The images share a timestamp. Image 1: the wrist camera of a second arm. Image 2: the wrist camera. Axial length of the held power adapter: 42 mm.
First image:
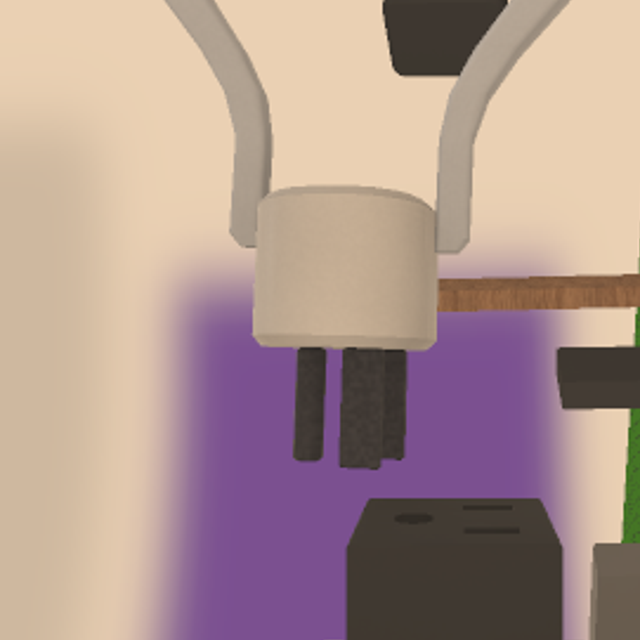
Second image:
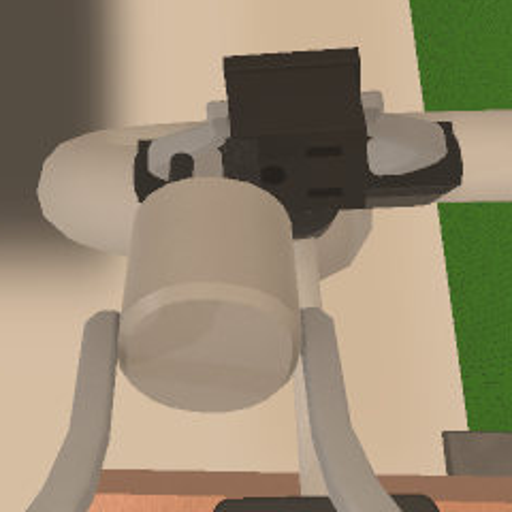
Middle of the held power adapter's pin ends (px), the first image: (342, 462)
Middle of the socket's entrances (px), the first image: (454, 518)
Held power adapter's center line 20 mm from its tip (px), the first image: (346, 335)
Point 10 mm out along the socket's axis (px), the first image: (454, 448)
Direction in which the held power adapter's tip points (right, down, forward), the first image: [-0.02, 0.99, -0.10]
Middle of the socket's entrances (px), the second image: (300, 173)
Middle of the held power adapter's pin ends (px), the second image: (211, 162)
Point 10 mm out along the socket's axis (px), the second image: (304, 212)
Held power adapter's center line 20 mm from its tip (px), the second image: (210, 243)
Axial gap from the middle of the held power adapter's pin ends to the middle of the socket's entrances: 6 mm
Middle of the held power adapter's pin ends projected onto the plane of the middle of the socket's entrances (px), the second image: (211, 140)
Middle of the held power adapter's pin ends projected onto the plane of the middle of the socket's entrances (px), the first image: (342, 499)

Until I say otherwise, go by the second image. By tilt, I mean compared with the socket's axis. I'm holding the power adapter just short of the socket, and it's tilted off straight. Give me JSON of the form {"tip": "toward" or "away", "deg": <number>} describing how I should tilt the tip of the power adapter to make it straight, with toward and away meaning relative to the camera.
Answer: {"tip": "toward", "deg": 4}

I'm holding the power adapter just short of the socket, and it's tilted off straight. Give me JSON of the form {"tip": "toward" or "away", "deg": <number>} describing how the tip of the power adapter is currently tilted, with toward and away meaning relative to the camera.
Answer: {"tip": "away", "deg": 4}

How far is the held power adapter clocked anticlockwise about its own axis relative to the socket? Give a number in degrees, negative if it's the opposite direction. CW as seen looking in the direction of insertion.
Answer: -13

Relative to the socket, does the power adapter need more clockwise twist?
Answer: No.

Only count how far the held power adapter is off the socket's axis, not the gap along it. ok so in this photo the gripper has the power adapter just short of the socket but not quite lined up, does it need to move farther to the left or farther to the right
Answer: farther to the right

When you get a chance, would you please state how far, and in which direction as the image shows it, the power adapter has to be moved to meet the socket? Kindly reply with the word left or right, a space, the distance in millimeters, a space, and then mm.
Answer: right 18 mm

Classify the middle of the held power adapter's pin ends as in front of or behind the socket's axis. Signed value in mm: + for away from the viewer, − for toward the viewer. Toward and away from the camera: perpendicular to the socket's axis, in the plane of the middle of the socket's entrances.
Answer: -11

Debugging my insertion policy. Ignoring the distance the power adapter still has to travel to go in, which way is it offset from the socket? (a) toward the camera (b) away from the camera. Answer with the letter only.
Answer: a

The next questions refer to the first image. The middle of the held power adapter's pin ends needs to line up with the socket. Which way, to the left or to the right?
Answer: Right

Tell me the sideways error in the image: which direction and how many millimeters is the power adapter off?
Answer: Left, 17 mm

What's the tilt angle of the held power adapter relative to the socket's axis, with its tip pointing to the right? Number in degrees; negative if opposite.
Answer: -1
